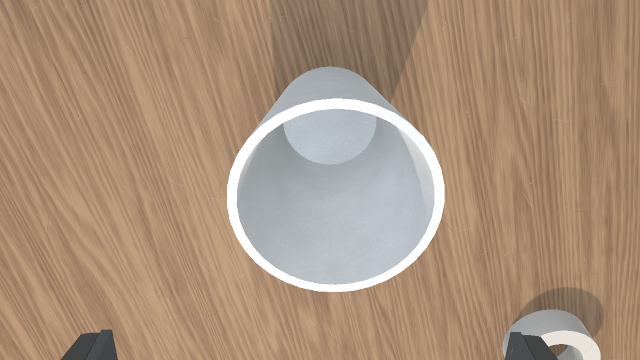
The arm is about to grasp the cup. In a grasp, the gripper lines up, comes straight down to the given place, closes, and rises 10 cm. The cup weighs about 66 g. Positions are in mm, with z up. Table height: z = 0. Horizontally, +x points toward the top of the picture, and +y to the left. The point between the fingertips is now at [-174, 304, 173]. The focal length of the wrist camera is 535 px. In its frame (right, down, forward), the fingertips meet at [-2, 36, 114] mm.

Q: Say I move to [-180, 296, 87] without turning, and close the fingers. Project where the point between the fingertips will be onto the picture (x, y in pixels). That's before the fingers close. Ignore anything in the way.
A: [334, 192]

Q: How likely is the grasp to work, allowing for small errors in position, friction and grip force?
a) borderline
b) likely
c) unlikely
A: b

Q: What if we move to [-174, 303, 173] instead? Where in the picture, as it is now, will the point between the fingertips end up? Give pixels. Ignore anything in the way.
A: [315, 350]

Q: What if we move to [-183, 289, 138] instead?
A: [366, 284]

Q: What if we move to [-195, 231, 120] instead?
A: [541, 282]

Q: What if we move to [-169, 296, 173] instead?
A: [351, 331]

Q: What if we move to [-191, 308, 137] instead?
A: [299, 306]

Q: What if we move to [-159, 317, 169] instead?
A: [249, 282]
